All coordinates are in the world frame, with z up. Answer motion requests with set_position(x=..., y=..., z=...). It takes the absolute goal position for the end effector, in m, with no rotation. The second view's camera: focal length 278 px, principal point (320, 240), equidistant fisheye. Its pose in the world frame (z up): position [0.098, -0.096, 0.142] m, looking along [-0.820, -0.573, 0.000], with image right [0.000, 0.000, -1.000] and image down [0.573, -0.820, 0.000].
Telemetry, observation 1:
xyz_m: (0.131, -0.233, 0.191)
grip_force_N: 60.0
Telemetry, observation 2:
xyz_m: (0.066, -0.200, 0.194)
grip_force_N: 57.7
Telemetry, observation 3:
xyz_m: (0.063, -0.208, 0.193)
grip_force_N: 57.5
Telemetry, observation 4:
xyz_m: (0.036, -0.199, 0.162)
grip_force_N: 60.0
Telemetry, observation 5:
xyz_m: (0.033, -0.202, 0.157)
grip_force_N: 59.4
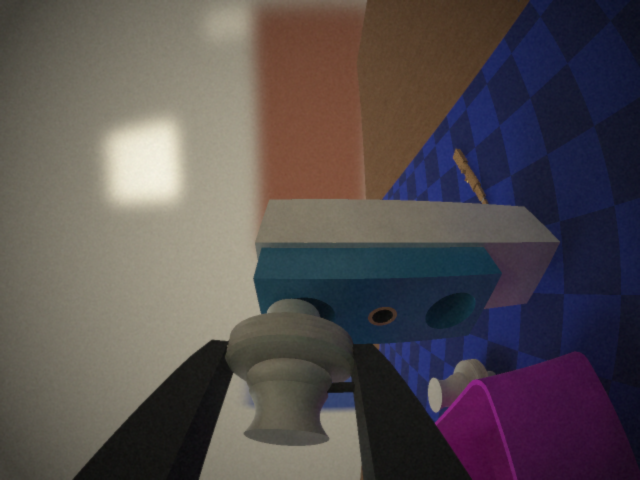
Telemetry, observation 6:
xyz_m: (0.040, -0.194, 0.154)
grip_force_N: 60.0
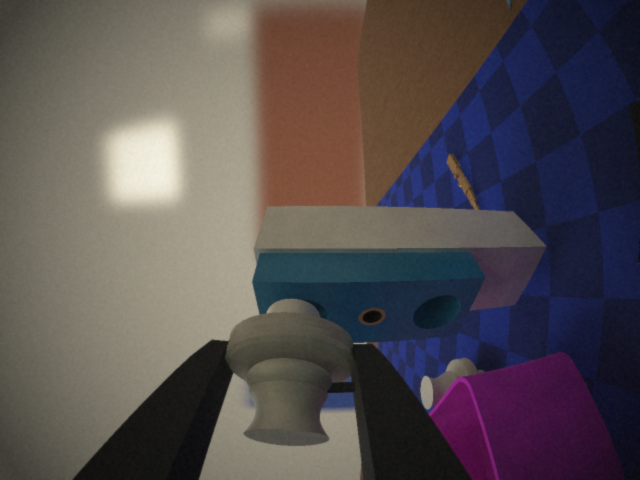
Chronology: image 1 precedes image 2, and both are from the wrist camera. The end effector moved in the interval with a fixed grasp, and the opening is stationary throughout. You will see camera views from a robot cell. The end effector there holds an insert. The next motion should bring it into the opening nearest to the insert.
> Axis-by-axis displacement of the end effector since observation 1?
(-0.091, 0.039, -0.037)
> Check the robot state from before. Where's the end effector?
(0.040, -0.194, 0.154)
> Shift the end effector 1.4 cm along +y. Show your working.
Now at (0.040, -0.194, 0.154)
Move by (0.000, 0.014, 0.000)
x: 0.040 + 0.000 = 0.040
y: -0.194 + 0.014 = -0.180
z: 0.154 + 0.000 = 0.154
So: set_position(x=0.040, y=-0.180, z=0.154)
